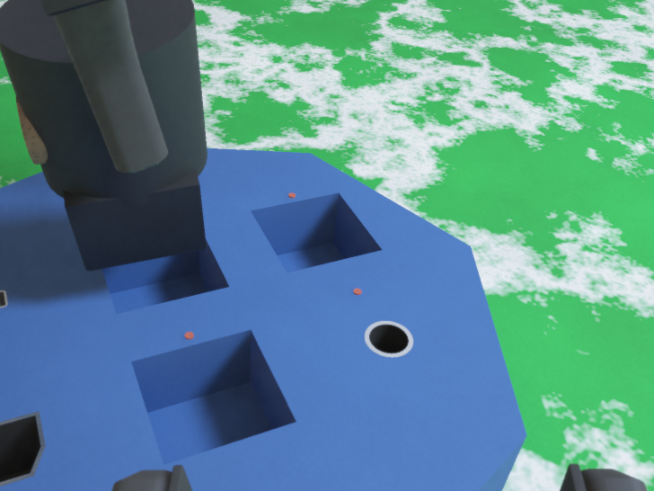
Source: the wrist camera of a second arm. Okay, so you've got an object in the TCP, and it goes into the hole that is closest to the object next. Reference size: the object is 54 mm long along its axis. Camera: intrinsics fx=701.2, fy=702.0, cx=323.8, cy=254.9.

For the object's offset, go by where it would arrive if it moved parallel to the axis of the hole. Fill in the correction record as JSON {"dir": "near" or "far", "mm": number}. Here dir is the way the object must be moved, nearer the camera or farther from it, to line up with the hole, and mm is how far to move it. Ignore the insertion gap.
{"dir": "far", "mm": 0.7}
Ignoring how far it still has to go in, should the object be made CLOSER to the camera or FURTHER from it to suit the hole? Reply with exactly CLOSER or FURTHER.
FURTHER
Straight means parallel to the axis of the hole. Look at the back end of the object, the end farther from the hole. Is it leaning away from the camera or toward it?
Toward it
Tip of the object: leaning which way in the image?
Right
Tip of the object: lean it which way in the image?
Left
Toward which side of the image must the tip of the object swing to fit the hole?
Left
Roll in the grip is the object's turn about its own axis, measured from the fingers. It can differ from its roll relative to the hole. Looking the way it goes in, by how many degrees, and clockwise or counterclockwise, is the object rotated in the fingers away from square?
It's rotated 7° clockwise away from square.
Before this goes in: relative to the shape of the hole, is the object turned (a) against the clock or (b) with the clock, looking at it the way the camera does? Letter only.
b
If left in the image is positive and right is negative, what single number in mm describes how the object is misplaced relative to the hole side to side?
+3.5 mm
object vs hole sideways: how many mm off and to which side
3.5 mm, left
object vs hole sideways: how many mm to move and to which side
3.5 mm, right
